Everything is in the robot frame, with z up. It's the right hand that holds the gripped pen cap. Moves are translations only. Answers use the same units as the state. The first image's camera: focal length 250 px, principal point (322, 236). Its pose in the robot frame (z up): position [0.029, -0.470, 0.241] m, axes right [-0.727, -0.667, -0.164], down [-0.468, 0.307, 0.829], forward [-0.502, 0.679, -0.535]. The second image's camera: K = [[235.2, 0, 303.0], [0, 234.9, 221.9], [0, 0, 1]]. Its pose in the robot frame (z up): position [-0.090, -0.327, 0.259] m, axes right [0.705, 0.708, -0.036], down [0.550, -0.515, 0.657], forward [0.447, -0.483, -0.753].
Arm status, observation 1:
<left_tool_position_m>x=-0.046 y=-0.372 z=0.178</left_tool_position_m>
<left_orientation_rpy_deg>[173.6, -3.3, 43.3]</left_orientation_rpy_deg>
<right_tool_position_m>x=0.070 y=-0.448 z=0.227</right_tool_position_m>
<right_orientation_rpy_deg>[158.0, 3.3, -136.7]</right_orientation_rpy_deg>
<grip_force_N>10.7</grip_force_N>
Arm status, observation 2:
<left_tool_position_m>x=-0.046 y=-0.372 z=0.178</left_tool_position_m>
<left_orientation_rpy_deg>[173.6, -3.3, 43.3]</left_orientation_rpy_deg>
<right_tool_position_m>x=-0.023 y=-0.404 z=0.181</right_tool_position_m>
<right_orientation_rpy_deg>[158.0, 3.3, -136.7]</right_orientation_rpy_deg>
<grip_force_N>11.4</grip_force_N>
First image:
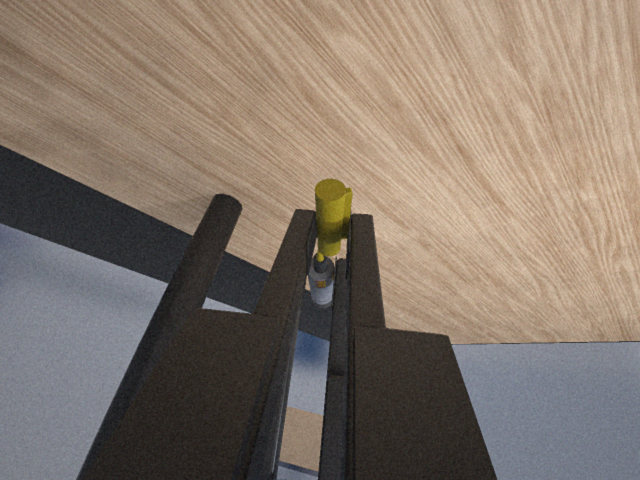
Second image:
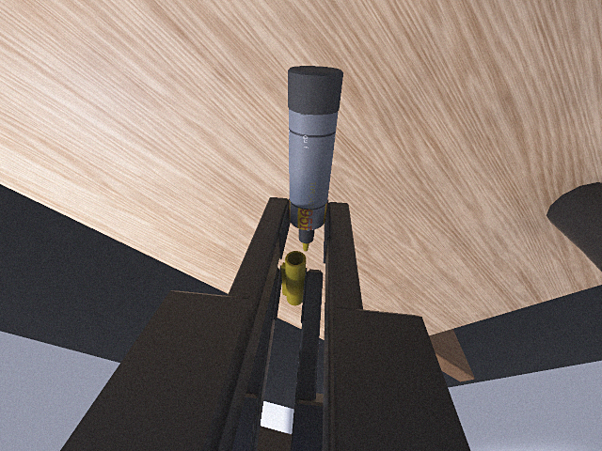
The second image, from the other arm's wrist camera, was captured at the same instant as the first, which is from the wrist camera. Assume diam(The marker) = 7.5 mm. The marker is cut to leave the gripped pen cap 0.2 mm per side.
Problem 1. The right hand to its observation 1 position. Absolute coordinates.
x=0.070 y=-0.448 z=0.227
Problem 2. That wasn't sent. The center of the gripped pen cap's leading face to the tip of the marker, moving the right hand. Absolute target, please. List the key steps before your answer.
Now at x=-0.023 y=-0.404 z=0.181
Move by x=-0.001 y=0.008 z=-0.001
x: -0.023 - 0.001 = -0.024
y: -0.404 + 0.008 = -0.396
z: 0.181 - 0.001 = 0.180
Answer: x=-0.024 y=-0.396 z=0.180
